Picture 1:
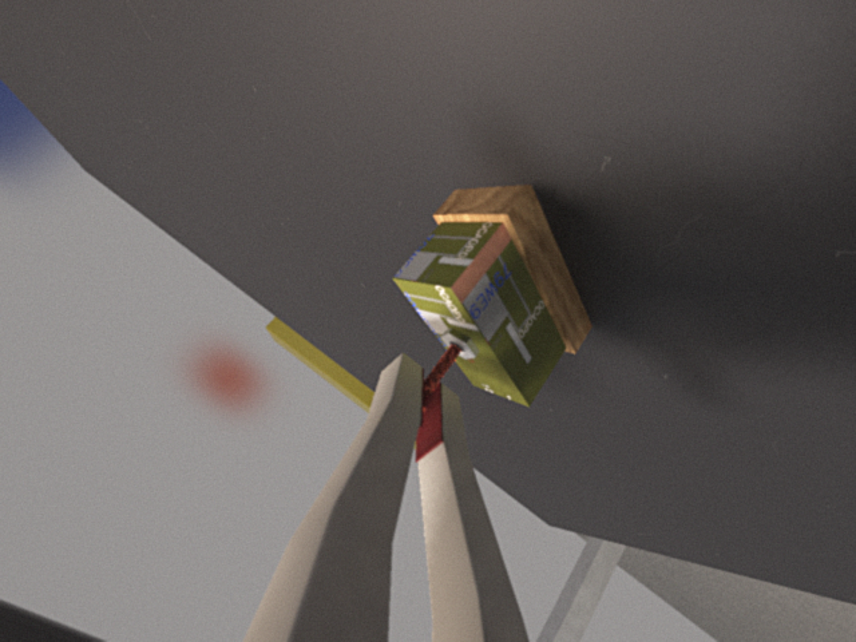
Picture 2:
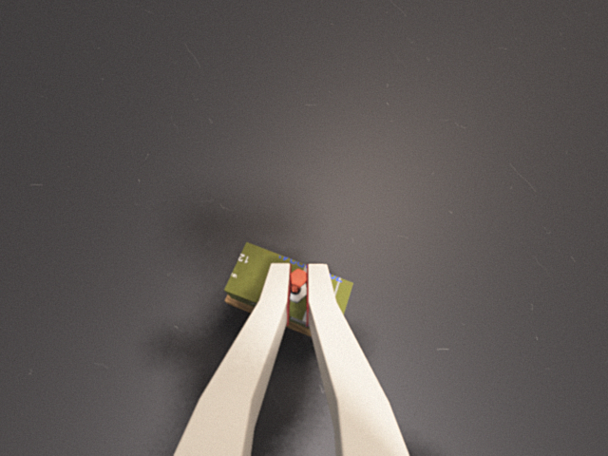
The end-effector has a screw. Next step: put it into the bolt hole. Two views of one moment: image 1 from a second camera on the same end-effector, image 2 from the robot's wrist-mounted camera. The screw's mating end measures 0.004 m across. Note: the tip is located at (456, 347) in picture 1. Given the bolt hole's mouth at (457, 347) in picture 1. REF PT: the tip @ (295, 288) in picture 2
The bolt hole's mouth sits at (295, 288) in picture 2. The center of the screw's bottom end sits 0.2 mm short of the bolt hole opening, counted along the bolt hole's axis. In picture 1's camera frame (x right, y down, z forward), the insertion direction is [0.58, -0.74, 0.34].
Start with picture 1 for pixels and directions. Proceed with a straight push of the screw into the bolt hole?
Yes. It's lined up and straight, so guide it straight in.
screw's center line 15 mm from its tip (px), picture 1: (427, 387)
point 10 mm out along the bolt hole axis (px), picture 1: (437, 373)
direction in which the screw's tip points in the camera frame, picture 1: [0.58, -0.74, 0.34]
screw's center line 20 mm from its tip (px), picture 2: (298, 279)
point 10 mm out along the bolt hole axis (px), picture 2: (296, 284)
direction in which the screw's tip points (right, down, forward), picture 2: [-0.09, 0.35, 0.93]
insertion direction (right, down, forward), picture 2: [-0.09, 0.35, 0.93]
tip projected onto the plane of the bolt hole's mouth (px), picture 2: (295, 288)
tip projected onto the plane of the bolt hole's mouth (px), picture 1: (456, 347)
